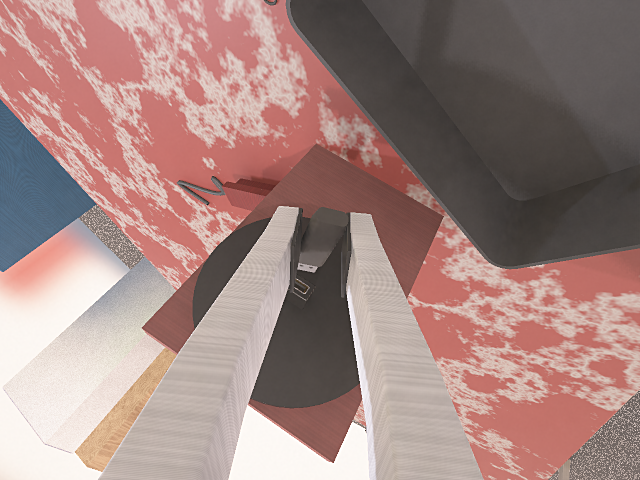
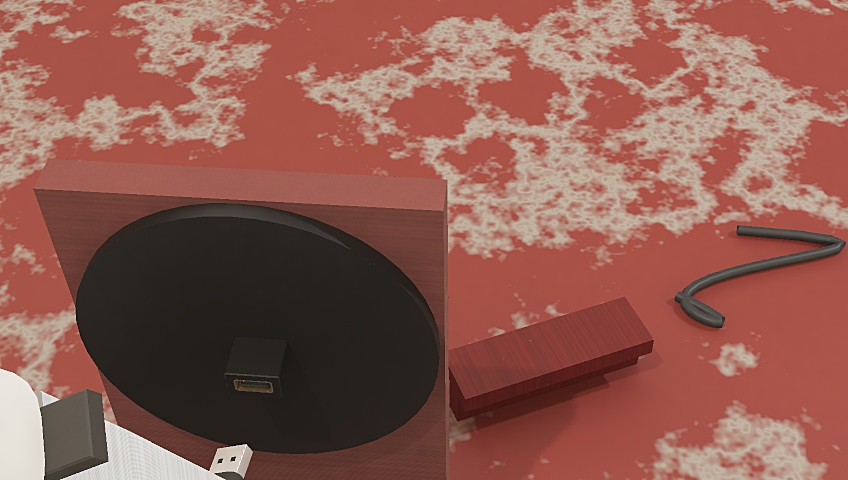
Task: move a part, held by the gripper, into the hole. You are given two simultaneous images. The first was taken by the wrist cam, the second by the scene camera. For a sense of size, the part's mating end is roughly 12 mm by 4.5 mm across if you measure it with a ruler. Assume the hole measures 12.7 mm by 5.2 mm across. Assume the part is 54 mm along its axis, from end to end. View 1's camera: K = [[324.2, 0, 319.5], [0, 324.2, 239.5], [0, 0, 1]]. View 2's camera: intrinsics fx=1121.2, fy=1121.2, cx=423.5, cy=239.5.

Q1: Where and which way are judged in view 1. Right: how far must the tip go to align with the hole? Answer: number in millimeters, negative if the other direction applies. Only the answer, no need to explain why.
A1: 0

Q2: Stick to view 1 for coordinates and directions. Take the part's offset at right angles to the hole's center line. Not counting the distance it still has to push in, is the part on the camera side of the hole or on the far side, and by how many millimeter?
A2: On the camera side, 1 mm.

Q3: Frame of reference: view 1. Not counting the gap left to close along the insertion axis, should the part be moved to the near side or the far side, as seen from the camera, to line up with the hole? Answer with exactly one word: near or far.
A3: far

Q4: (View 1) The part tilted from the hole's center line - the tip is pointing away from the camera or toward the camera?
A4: Away

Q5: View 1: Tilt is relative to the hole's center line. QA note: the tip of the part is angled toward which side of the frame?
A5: Left

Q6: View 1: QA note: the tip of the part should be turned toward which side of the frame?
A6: Right

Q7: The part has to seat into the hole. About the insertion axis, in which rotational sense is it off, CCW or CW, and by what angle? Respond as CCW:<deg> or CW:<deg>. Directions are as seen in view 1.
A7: CCW:25

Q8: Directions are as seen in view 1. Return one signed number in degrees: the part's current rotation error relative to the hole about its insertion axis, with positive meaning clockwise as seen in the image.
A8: -25
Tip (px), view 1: x=304, y=267
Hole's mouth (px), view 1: x=298, y=284
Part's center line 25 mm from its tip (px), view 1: x=315, y=247
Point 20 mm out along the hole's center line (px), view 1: x=303, y=271
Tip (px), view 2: x=235, y=449
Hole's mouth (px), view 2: x=253, y=386
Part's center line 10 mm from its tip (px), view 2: x=226, y=474
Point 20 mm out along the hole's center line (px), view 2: x=241, y=433
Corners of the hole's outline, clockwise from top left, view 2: x=234, y=380, x=270, y=382, x=271, y=391, x=236, y=389
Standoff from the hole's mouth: 28 mm
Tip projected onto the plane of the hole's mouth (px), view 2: x=252, y=384
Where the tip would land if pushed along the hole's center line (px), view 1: x=297, y=286
